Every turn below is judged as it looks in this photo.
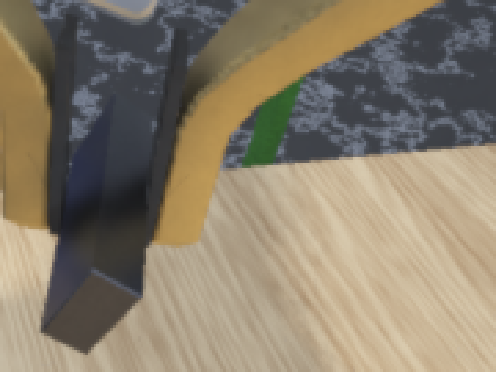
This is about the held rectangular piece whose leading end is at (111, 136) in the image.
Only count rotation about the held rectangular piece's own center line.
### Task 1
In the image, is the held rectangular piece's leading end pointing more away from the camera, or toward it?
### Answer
Away
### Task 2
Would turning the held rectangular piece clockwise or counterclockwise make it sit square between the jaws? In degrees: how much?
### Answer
Counterclockwise, 27 deg
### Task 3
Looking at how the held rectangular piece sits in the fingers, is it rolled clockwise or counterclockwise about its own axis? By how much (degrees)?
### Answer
Clockwise, 27 deg
